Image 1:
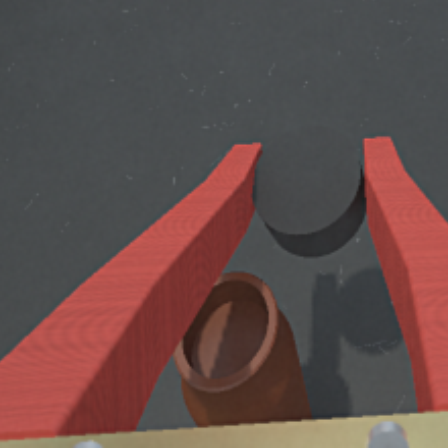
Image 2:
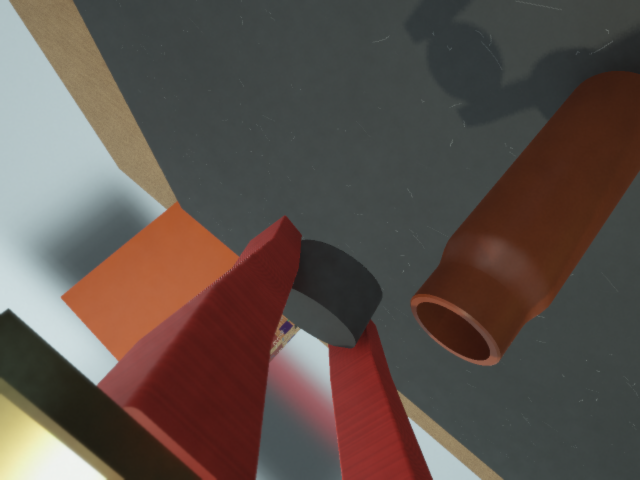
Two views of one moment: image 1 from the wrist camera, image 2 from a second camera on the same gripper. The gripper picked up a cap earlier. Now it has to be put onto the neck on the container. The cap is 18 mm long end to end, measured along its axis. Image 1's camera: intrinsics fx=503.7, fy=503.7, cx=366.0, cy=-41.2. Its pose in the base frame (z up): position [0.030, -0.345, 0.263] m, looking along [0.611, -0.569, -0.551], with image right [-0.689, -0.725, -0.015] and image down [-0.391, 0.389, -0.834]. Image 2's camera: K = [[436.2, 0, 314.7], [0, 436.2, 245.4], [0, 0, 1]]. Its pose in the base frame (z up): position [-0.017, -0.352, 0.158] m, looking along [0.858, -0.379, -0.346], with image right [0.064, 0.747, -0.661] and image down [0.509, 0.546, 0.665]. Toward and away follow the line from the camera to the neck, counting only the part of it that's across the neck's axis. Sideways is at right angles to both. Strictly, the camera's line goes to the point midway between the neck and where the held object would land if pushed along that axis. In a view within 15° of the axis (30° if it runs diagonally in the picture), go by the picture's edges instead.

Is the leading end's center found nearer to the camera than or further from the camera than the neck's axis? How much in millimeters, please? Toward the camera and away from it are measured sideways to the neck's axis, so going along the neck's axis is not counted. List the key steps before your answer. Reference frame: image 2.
Image 2: leading end at (337, 273), neck at (451, 331)
Image 1: leading end at (317, 201), neck at (226, 325)
Let g be the gap along the axis, d the offset away from image 2's camera, and s the offset to the right in image 2
s ≈ -36.3 mm
In image 2 it looks 6.8 mm out along the axis: 0.92 g + 0.39 d + 0.06 s = 6.8
In image 1 it looks 14.8 mm out along the axis: 0.41 g + 0.91 d + 0.03 s = 14.8
Solving: g = 2.9 mm, d = 16.1 mm
Final answer: further, 16.1 mm
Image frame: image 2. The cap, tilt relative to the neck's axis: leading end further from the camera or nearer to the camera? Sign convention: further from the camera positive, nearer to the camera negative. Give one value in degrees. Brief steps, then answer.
Leading end at (337, 273)
10 mm back along its center line: (321, 297)
If it were straight, that would be at (316, 295)
The difference has a component of 0.4 px nearer to the camera
At about 0.96 px/mm, that's 0.4 / 0.96 = 0.4 mm
Its rear end leans asin(0.4 / 10) = 2° that way, so its leading end points further from the camera
Final answer: 2
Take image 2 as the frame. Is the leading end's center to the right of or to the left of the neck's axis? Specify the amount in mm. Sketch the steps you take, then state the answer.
Leading end at (337, 273), neck at (451, 331)
Gap along the axis ≈ 2.9 mm
Pushed straight on, it lands at (342, 267)
Its miss has a component of 123.3 px to the left
Scale that way ≈ 3.4 px/mm
Offset = 123.3 / 3.4 = 36.3 mm
Final answer: left, 36.3 mm
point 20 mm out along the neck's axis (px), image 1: (212, 290)
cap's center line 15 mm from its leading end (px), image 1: (307, 179)
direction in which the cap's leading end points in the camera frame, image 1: [0.13, 0.75, 0.65]
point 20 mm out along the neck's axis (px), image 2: (408, 388)
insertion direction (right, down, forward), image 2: [0.66, -0.67, 0.35]
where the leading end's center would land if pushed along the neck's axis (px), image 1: (317, 206)
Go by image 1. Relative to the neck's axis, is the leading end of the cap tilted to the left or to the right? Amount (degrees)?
right, 9°
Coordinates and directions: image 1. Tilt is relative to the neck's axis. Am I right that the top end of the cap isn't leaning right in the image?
Yes
